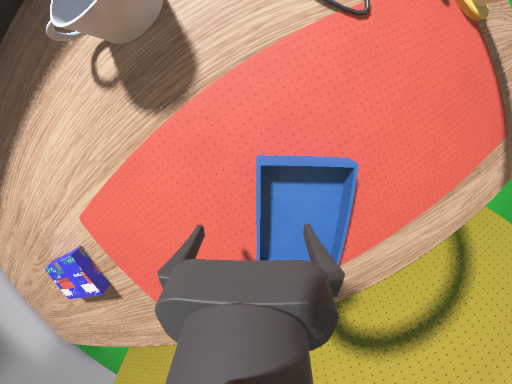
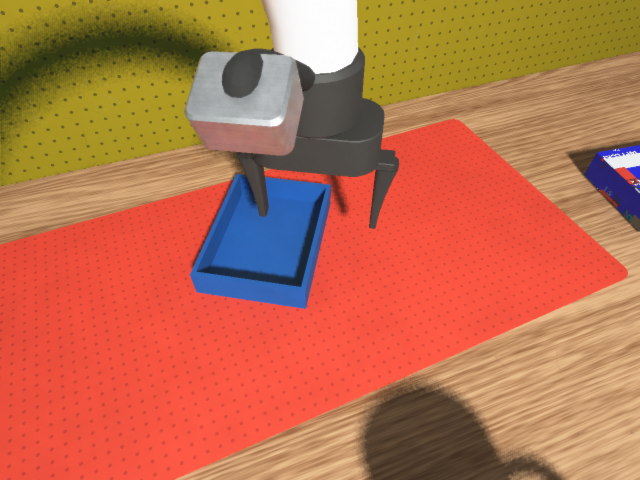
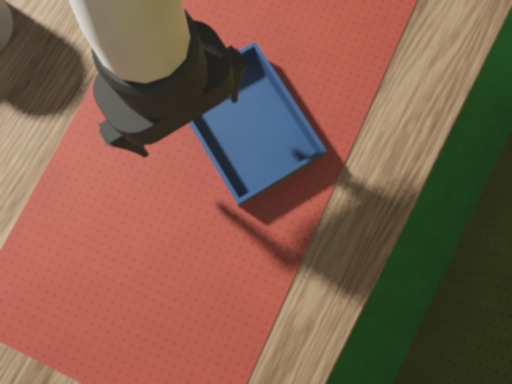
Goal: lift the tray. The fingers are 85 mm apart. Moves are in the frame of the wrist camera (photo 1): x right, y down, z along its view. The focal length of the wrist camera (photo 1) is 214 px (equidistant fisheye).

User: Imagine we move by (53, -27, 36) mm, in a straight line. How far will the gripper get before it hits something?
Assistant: About 59 mm

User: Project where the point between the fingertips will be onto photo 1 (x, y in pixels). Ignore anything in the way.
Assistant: (305, 197)

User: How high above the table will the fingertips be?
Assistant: 14 mm

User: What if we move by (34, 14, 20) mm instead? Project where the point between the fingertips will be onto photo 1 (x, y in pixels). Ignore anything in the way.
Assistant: (289, 241)

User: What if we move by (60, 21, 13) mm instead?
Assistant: (317, 249)

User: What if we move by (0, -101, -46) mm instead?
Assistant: (252, 90)

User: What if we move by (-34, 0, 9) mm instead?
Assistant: (214, 228)

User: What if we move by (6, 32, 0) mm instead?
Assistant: (260, 266)

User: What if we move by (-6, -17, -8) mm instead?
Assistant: (245, 211)

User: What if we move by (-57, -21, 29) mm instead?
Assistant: (196, 204)
